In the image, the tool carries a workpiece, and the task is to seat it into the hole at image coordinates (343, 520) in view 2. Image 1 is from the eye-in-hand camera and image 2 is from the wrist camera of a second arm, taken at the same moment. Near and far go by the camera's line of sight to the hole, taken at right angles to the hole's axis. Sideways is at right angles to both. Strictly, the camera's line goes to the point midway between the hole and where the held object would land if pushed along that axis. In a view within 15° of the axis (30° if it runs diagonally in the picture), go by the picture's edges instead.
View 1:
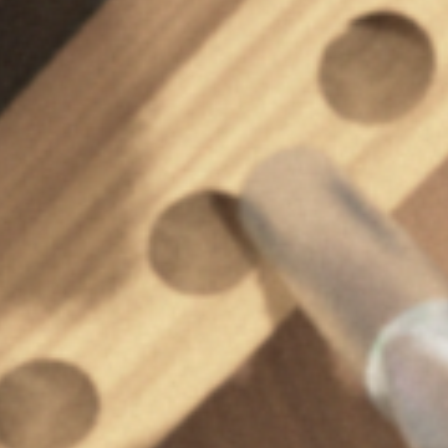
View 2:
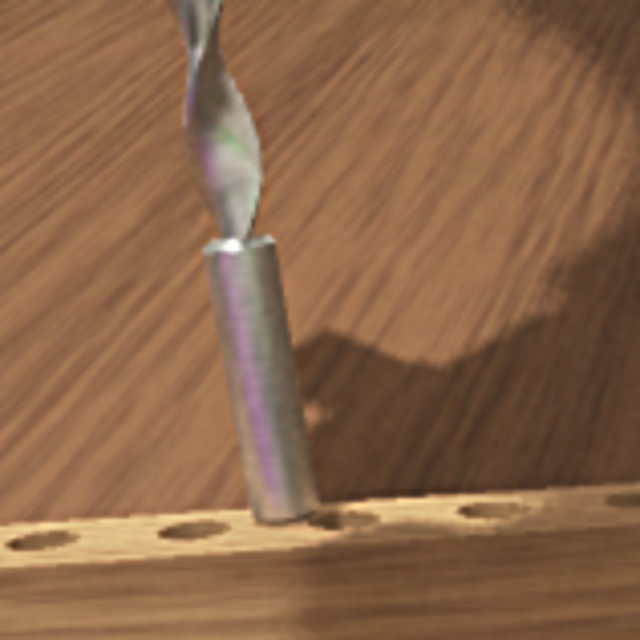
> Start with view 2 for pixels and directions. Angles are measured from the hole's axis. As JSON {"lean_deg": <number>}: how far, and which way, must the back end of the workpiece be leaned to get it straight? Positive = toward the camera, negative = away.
{"lean_deg": -2.6}

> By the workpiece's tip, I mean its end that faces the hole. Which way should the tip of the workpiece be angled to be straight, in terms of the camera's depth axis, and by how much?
Toward the camera, 2.6°

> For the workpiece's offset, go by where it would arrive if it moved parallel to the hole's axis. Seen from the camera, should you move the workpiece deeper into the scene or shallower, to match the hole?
Shallower

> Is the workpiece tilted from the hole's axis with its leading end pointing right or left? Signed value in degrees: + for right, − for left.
5.1

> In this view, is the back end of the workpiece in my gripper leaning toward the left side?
Yes
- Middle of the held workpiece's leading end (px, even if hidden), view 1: (292, 197)
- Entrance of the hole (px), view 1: (205, 243)
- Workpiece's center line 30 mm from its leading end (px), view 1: (402, 326)
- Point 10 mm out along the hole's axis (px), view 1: (229, 294)
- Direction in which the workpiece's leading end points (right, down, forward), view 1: [-0.18, -0.35, 0.92]
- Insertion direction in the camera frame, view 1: [-0.15, -0.44, 0.88]
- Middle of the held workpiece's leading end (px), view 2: (286, 516)
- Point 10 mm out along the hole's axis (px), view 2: (339, 449)
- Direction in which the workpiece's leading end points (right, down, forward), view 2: [0.14, 0.94, 0.32]
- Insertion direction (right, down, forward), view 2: [0.06, 0.96, 0.28]
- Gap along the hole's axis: 0.5 mm
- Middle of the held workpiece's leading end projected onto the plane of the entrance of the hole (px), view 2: (286, 519)
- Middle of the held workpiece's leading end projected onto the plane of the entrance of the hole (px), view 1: (291, 195)
